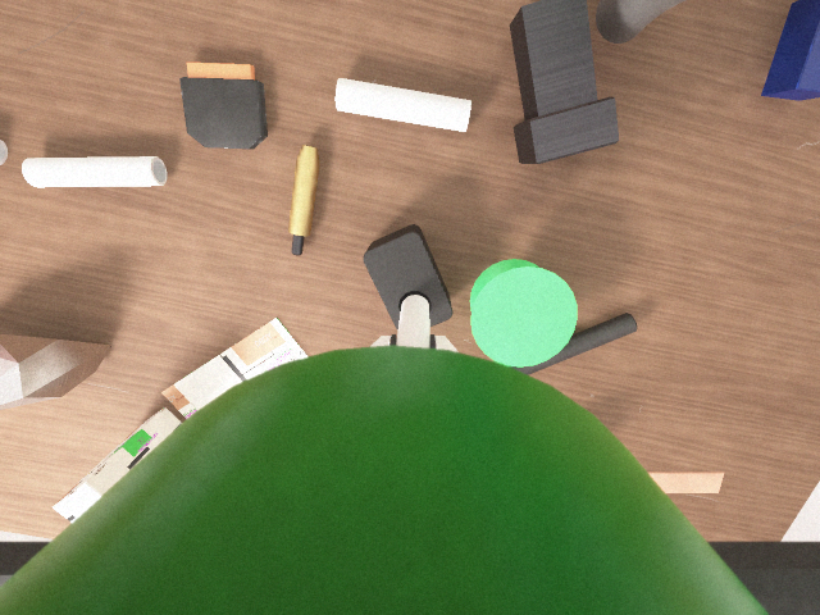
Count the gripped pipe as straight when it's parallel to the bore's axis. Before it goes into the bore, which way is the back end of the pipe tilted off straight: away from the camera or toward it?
The back end is tilted 4° away from the camera.
